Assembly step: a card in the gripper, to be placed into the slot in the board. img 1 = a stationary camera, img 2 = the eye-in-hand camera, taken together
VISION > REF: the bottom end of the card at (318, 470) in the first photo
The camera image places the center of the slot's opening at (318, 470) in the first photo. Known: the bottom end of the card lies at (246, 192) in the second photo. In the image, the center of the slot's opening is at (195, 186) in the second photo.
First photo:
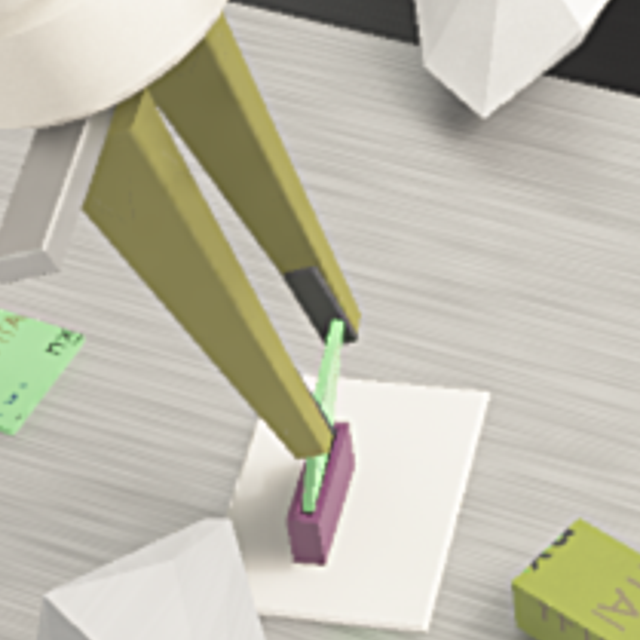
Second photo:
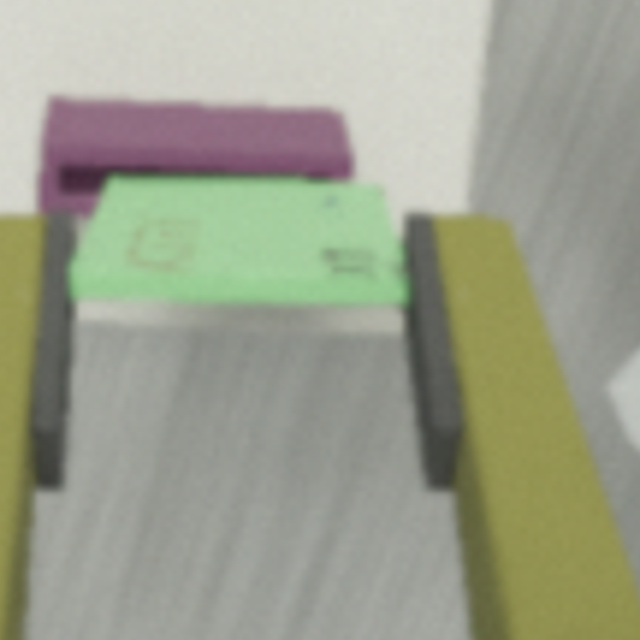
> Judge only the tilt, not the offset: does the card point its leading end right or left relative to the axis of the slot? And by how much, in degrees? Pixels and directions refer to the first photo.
10 degrees left

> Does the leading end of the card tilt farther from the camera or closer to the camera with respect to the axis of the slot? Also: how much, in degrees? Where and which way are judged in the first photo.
0 degrees

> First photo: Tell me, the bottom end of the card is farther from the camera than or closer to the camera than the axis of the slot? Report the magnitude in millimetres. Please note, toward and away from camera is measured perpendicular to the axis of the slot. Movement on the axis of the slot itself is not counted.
5 mm closer

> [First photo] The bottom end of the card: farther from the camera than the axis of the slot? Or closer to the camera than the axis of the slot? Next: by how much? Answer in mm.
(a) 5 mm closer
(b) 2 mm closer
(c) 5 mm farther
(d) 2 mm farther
a

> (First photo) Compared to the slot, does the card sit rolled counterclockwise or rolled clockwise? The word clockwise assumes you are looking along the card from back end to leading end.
Counterclockwise

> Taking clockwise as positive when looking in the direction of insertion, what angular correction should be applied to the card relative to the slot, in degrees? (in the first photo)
3°
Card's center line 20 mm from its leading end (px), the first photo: (323, 402)
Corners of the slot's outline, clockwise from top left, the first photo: (324, 426), (338, 427), (311, 514), (297, 513)
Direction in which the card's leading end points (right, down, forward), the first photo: [-0.07, 0.74, 0.67]
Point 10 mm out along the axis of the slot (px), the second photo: (196, 228)
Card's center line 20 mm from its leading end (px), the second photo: (241, 247)
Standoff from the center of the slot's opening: 5 mm
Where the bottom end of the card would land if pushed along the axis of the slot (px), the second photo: (244, 172)
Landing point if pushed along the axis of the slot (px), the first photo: (320, 486)

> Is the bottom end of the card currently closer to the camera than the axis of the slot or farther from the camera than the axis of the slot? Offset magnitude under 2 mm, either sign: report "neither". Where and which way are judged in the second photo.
neither

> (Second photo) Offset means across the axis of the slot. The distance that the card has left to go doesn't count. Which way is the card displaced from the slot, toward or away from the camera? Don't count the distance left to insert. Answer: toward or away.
toward
